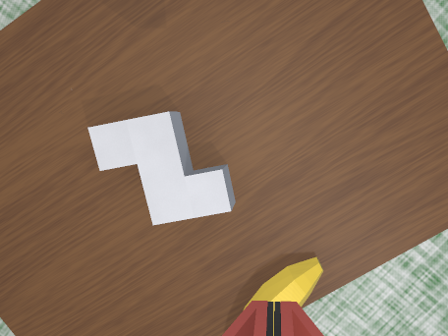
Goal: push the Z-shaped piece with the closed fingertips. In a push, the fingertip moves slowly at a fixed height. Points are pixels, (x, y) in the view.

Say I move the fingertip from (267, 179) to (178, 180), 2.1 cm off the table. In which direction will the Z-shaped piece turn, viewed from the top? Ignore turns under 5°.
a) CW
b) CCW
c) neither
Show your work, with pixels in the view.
In the view, it goes mostly left.
The center of mass is at (166, 167).
The push's line passes below the center of mass.
Pushing left, below the center of mass, turns it clockwise.
Answer: a
